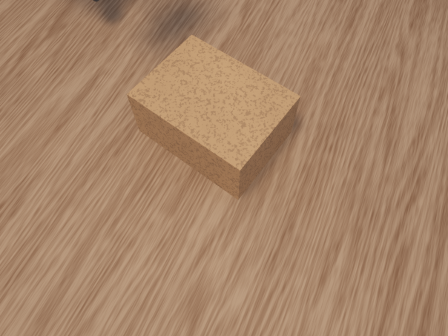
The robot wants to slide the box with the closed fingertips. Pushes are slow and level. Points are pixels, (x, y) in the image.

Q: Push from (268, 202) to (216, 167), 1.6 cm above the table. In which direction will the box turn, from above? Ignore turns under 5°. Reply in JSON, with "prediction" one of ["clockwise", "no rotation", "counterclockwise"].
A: {"prediction": "clockwise"}

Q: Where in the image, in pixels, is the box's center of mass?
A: (214, 114)

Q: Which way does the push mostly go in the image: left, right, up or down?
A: left
